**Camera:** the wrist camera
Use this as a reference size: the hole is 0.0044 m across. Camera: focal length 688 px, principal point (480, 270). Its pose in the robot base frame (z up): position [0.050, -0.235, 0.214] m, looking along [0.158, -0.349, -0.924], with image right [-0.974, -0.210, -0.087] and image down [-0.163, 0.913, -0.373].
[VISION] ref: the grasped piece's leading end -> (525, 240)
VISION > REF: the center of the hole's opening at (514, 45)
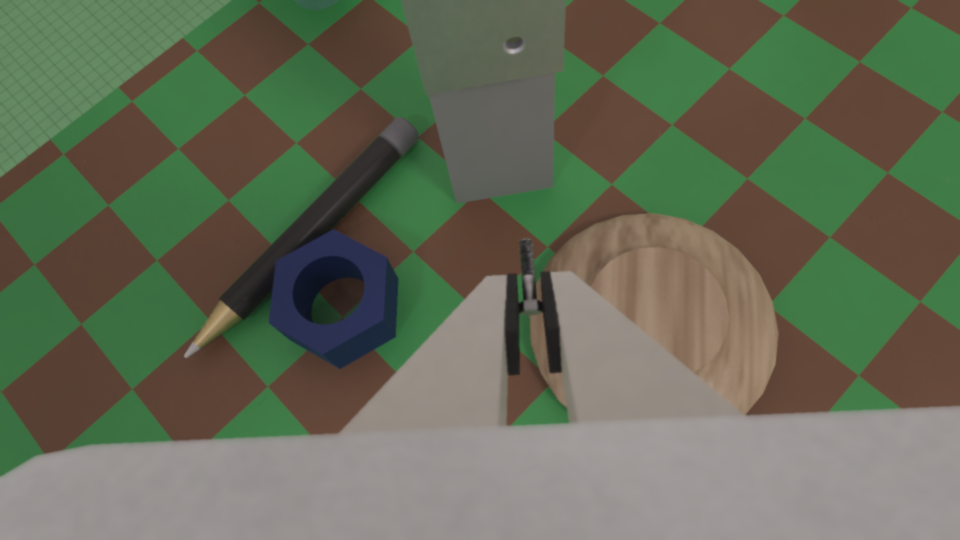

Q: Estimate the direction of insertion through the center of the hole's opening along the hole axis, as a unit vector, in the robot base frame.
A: [0.35, -0.94, 0.00]
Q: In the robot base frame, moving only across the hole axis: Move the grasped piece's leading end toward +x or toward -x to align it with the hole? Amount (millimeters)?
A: 5.6 mm -x
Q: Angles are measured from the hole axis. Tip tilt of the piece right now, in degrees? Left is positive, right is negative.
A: -6°
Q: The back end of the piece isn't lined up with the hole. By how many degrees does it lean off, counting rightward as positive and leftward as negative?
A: -6°
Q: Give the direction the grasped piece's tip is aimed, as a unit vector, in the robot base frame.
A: [0.25, -0.97, 0.07]
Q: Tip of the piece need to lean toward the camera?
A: No
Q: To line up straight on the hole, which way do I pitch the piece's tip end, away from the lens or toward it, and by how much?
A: Away from the lens, 3°
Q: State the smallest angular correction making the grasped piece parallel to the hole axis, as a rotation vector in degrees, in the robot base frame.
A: [4, 1, 6]
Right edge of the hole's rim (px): (523, 43)
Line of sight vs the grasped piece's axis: 69°
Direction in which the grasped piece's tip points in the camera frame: [-0.05, -0.95, 0.32]
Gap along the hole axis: 50.9 mm
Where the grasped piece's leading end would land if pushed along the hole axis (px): (490, 52)
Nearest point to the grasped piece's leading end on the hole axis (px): (553, 234)
